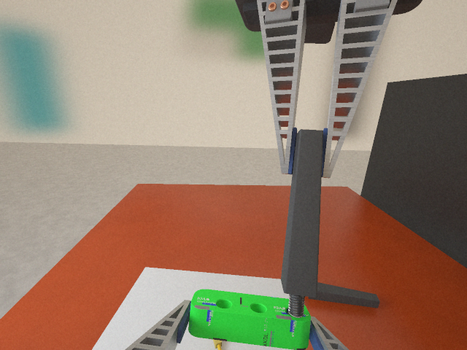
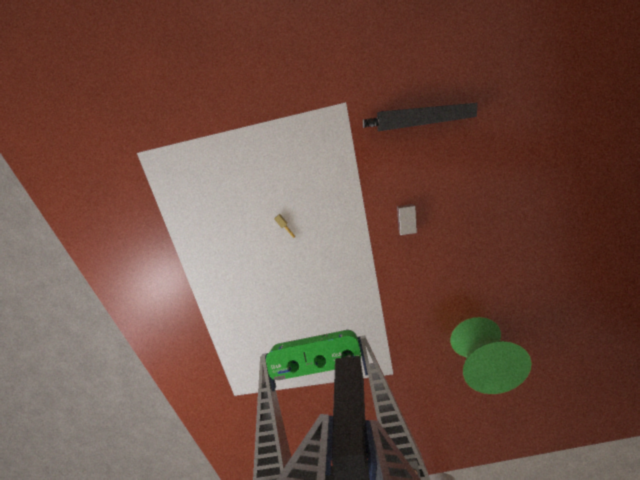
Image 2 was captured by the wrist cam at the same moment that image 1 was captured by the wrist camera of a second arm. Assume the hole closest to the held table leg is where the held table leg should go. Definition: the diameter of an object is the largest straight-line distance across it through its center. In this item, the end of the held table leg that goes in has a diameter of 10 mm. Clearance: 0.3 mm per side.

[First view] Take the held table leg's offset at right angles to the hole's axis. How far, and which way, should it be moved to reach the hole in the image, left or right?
1.6 mm left

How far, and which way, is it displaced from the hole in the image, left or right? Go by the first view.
1.6 mm right

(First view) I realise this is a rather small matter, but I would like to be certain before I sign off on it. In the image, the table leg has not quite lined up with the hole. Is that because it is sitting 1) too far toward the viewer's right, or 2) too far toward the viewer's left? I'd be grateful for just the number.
1

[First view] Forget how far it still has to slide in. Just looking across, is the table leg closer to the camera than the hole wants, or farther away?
closer
